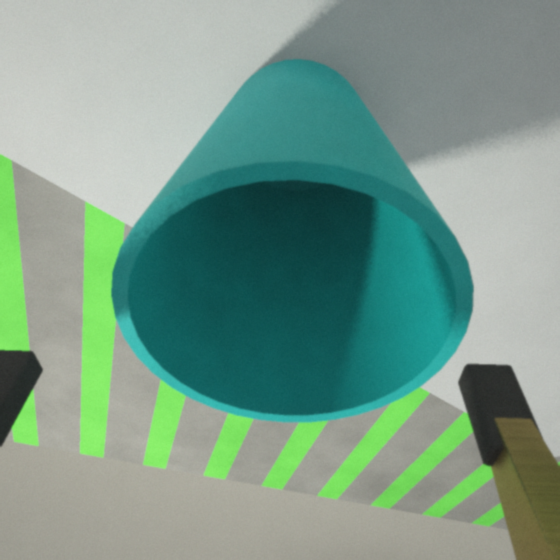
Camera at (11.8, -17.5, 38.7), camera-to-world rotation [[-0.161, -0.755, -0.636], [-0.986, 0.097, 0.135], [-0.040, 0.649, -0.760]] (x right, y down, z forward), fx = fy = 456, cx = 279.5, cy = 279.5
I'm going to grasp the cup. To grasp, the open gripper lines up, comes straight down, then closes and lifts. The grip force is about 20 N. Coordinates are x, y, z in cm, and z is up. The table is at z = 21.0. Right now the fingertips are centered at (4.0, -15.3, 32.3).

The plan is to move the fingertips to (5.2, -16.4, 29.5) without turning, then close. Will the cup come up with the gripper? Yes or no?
Yes

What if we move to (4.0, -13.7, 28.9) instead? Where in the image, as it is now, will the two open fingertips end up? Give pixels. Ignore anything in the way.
(42, 272) and (371, 280)

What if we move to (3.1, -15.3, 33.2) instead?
(42, 421) and (467, 436)
